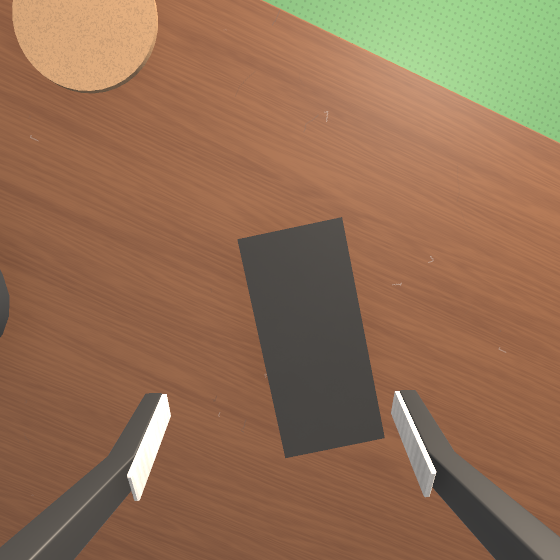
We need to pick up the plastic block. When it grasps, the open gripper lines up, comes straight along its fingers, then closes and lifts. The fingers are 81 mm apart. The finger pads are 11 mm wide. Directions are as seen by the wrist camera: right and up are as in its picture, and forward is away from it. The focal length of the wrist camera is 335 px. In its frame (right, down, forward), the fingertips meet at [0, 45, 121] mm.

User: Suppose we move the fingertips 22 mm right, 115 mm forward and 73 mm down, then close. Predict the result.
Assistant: The fingers miss it, and close on air.

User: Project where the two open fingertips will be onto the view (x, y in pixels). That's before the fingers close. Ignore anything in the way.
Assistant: [253, 447] and [368, 445]

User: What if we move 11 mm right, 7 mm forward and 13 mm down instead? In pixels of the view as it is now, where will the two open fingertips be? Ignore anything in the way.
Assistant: [203, 431] and [414, 429]

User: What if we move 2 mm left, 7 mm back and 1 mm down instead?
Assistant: [155, 415] and [392, 412]

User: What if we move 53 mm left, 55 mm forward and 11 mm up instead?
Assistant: [102, 345] and [256, 343]

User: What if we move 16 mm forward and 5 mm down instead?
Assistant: [182, 402] and [379, 399]
